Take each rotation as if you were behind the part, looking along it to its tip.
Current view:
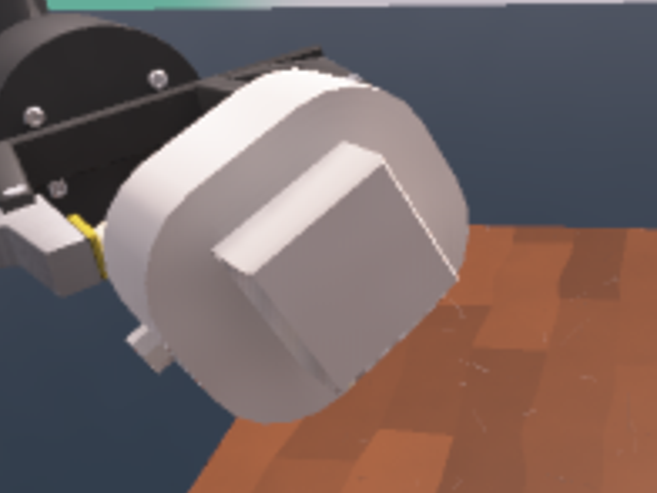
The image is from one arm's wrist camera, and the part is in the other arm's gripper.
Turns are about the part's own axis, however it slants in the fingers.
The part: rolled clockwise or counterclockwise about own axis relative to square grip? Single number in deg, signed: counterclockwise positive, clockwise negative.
-20
